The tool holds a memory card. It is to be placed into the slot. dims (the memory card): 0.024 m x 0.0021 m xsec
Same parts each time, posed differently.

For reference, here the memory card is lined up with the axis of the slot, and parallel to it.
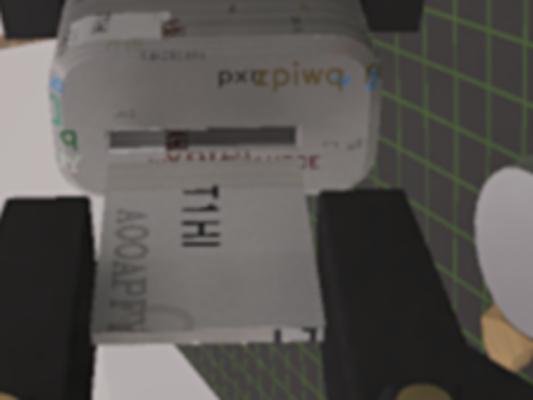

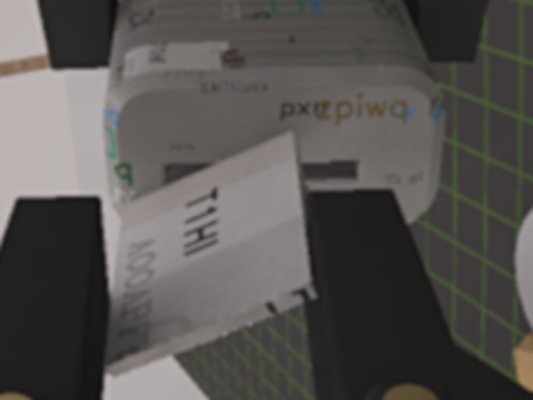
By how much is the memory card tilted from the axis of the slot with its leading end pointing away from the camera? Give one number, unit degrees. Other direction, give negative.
+2

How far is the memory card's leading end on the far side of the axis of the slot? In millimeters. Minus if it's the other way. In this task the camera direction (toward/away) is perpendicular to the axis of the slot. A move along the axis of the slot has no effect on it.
-0.7

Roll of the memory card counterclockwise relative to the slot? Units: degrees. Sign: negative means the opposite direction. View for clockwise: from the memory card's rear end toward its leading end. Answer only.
+26

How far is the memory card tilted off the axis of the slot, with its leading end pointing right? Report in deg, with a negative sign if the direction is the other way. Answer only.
+1

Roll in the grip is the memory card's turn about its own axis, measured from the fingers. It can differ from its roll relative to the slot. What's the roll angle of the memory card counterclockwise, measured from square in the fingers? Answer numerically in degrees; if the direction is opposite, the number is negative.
+26
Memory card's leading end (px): (209, 174)

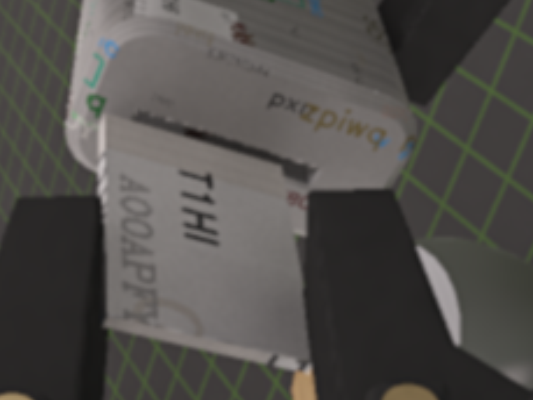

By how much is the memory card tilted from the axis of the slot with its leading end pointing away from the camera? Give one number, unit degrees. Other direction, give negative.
-6

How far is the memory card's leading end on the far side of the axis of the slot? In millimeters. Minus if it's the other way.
-2.0

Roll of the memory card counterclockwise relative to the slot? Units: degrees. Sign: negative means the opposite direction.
-2

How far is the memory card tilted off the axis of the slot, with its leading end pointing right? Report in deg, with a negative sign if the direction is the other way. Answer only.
-2

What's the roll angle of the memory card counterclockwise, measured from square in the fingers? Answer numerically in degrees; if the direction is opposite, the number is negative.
-26
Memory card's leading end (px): (191, 145)

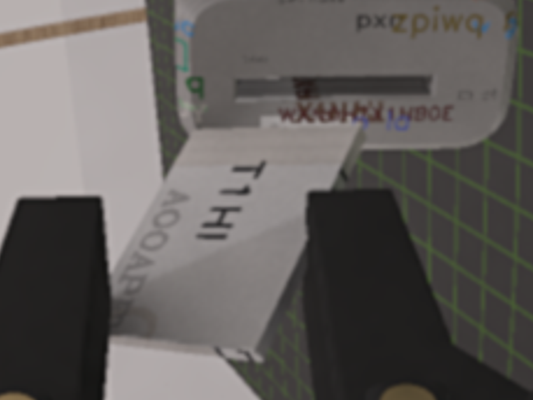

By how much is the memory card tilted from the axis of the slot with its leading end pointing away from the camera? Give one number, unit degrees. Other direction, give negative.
-14

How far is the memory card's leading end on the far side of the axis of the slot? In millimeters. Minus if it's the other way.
+1.0

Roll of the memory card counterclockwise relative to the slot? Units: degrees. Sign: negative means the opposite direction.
+24

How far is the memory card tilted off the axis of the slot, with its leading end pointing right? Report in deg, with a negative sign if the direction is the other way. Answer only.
+28

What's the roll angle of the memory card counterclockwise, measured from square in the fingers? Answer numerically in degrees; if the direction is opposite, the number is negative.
+28
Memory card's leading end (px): (277, 132)

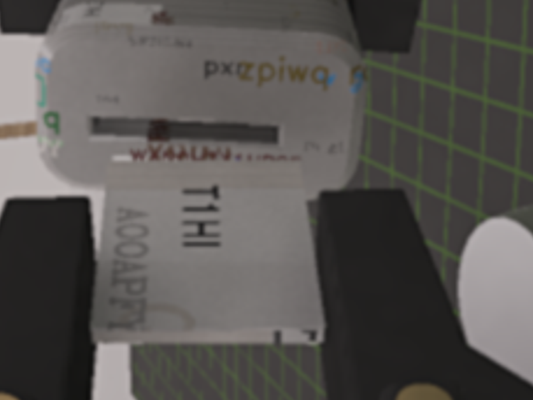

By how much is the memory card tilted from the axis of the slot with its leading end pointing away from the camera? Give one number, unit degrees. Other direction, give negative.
-6

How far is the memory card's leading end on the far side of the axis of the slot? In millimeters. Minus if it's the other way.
+1.3

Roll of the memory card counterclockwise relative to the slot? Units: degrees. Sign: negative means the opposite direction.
+2

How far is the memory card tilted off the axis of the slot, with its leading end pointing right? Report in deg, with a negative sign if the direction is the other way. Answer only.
-3

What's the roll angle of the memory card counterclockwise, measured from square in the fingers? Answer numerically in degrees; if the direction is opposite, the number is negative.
-1
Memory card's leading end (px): (203, 166)

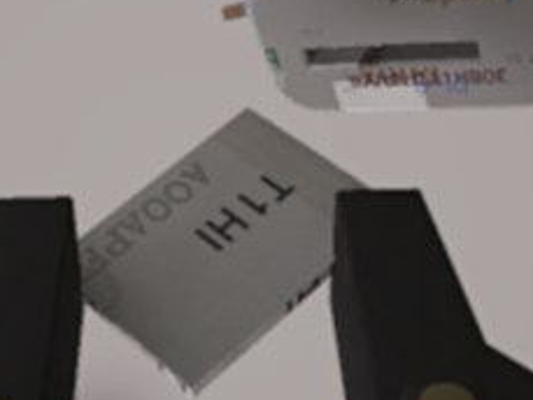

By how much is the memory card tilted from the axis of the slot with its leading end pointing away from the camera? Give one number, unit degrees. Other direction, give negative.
-17

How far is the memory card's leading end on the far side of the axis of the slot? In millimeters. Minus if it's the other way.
+0.6

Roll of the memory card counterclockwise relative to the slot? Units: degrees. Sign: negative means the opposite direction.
-17

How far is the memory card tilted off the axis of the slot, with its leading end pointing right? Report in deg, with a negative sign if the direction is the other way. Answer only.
+20

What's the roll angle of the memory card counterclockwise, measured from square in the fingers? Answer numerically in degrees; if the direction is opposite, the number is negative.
+10
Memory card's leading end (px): (320, 158)

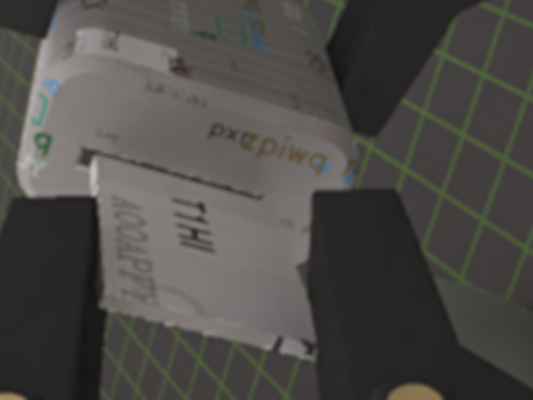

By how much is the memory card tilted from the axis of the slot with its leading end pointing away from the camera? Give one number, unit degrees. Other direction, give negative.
+5

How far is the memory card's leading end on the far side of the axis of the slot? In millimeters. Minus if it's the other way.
-1.6

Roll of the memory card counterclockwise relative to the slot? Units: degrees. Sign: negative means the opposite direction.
-1

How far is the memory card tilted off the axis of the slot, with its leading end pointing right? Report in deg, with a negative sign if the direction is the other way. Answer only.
-4

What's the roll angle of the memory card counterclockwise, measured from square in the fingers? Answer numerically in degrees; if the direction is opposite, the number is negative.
-22
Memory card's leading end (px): (183, 185)

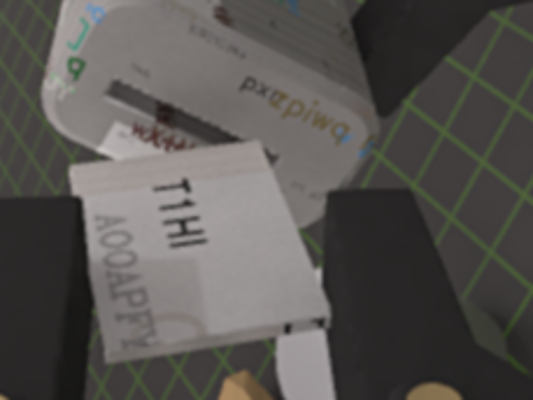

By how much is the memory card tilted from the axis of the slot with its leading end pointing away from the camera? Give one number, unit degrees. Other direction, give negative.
-4

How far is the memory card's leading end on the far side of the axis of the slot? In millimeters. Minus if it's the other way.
0.0

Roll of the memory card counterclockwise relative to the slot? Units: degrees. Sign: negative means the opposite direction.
+31

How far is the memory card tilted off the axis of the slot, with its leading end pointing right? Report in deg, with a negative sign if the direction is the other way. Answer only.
-11

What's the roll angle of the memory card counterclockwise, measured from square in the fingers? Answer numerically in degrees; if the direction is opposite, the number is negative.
0
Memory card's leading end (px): (165, 158)
